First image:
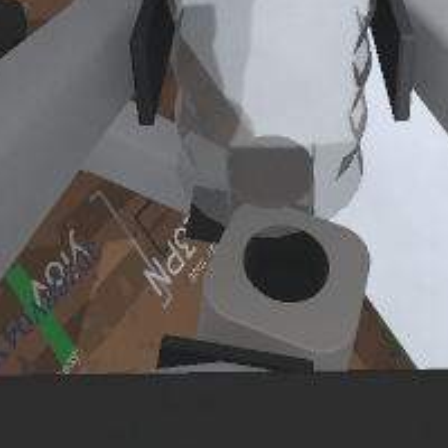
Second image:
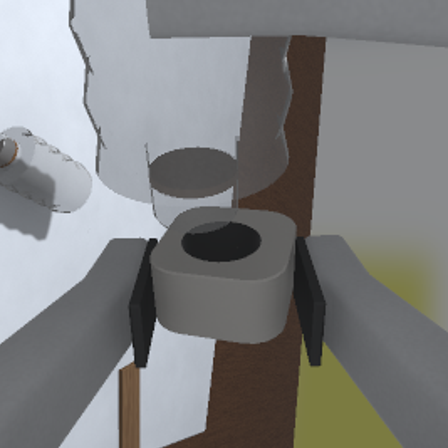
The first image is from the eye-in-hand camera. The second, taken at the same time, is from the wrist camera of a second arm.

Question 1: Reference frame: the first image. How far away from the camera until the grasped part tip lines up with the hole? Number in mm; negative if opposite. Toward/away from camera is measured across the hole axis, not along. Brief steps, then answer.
The first image: tip at [270, 203], hole at [286, 261]
The second image: tip at [196, 210], hole at [221, 240]
Let g be the gap along the axis, d the offset away from the first image's camera, and s the offset to the right in the first image
s ≈ -5.3 mm
In the first image it looks 9.9 mm out along the axis: 0.63 g + 0.77 d + 0.02 s = 9.9
In the second image it looks 6.5 mm out along the axis: 0.86 g + 0.05 d + 0.5 s = 6.5
Solving: g = 10.4 mm, d = 4.5 mm
So: -4.5
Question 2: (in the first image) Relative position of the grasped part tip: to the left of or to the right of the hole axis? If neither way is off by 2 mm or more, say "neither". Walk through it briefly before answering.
Tip at [270, 203], hole at [286, 261]
Gap along the axis ≈ 10.3 mm
Pushed straight in, it lands at [264, 238]
Its miss has a component of 24.9 px to the left
Scale that way ≈ 4.72 px/mm
Offset = 24.9 / 4.72 = 5.3 mm
So: Left
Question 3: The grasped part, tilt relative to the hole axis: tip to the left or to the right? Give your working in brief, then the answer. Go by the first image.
Tip at [270, 203]
30 mm back along its center line: [271, 88]
If it were straight, that would be at [287, 88]
The difference has a component of 16.3 px to the left
At about 5.21 px/mm, that's 16.3 / 5.21 = 3.1 mm
Its back end leans asin(3.1 / 30) = 6° that way, so its tip points to the right
So: Right
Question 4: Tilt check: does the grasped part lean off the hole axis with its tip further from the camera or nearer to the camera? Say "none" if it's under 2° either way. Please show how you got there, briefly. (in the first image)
If it were straight, the grasped part would be seen about 43° from end-on
It's seen about 43° from end-on
Its back end leans 43 - 43 = 0°
So: none
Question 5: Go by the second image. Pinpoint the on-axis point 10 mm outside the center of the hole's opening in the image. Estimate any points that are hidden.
[219, 200]
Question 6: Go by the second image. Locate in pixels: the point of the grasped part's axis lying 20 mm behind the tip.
[190, 120]
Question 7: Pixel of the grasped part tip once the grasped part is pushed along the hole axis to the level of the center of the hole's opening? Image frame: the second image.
[198, 252]
